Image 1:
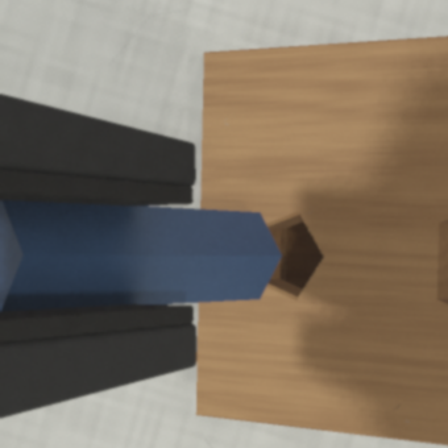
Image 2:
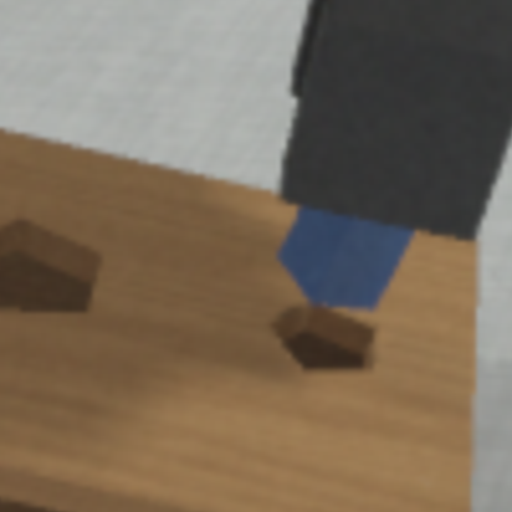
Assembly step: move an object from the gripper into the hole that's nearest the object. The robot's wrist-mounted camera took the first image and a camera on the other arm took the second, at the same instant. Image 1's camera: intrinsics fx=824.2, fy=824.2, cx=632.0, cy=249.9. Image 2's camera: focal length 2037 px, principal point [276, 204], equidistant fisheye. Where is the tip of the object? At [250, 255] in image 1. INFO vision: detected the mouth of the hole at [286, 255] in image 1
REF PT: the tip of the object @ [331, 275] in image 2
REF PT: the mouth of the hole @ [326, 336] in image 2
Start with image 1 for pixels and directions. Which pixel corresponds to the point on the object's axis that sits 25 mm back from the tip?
[49, 255]

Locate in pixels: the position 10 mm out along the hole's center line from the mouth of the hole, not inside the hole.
[231, 255]

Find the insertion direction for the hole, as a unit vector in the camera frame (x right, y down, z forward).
[0.33, 0.00, 0.94]

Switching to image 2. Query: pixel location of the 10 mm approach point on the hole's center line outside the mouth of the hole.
[347, 264]

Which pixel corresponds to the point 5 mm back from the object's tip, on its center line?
[348, 240]

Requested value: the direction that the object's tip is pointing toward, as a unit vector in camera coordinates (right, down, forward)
[-0.35, 0.75, 0.56]

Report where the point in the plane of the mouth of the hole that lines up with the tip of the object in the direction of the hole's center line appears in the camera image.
[314, 333]

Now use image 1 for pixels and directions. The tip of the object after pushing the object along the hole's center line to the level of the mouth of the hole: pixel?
[293, 255]

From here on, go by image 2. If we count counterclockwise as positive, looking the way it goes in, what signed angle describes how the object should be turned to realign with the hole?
-2°

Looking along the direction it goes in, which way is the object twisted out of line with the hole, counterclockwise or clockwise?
It's twisted 2° counterclockwise out of line.

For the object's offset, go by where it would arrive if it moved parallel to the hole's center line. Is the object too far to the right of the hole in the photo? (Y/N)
N

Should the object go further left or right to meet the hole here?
right

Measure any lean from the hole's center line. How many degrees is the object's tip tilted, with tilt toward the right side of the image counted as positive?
-8°

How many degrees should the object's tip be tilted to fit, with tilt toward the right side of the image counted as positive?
8°

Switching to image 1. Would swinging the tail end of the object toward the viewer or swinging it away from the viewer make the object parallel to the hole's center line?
toward

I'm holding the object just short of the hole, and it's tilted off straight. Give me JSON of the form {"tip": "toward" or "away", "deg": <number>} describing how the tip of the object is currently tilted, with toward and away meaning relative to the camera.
{"tip": "toward", "deg": 8}

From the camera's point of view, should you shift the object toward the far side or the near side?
The far side

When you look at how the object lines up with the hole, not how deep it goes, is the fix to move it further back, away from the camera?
Yes
